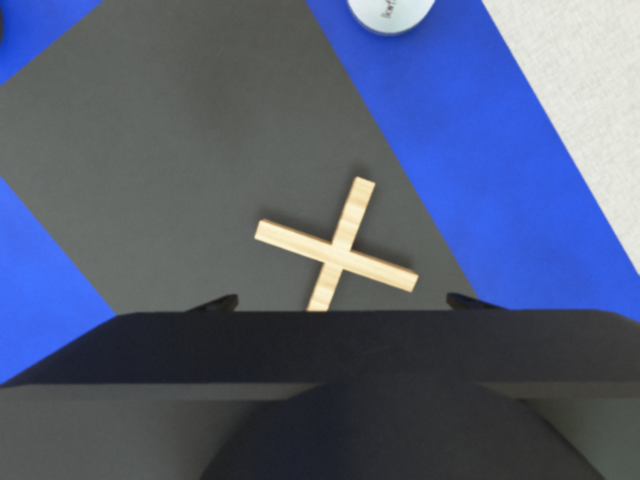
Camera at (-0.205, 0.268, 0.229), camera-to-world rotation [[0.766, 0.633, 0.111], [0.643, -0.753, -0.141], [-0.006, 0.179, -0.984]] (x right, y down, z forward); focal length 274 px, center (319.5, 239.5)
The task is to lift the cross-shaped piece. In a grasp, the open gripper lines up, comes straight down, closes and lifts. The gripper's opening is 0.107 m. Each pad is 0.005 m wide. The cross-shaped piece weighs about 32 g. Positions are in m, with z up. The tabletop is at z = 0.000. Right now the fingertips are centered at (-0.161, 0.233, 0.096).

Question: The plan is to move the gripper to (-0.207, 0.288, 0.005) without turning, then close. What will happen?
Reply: The fingers miss it, and close on air.

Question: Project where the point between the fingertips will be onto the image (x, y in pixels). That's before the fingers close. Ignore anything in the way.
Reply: (336, 168)

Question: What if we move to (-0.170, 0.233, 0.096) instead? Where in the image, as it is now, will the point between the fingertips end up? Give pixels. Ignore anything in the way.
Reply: (329, 287)

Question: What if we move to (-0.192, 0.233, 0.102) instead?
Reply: (294, 264)
